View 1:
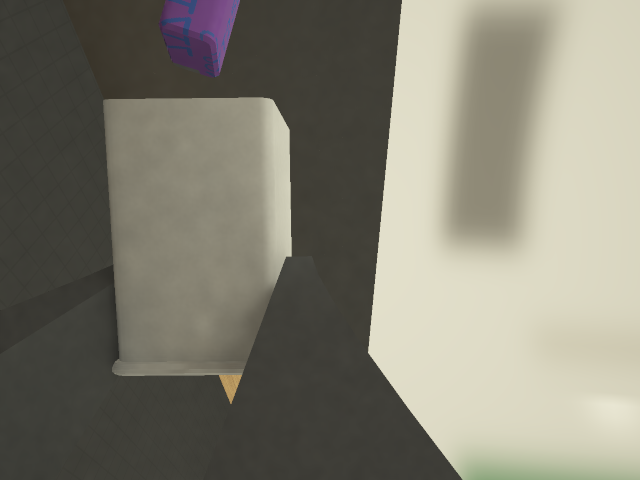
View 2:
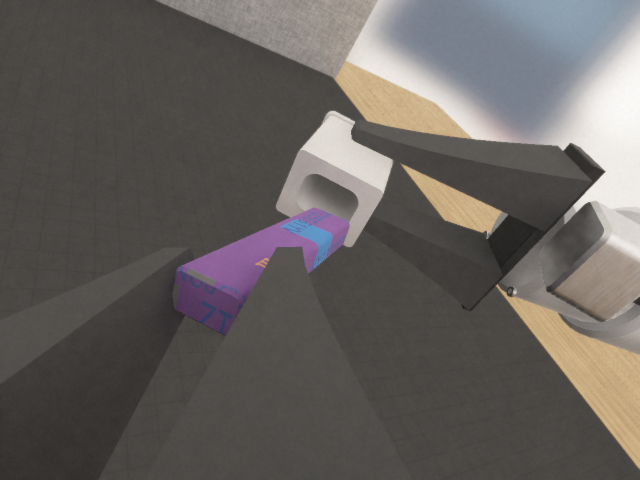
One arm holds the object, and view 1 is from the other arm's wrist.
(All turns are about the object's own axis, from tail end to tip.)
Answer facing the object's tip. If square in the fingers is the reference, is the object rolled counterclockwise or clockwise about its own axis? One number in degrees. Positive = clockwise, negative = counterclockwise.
-20

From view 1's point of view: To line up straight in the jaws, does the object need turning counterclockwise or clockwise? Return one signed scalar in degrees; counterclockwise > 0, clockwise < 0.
-20

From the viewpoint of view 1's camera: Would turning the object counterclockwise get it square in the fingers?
no

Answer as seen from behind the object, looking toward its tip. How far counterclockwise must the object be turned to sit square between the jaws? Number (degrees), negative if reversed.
20
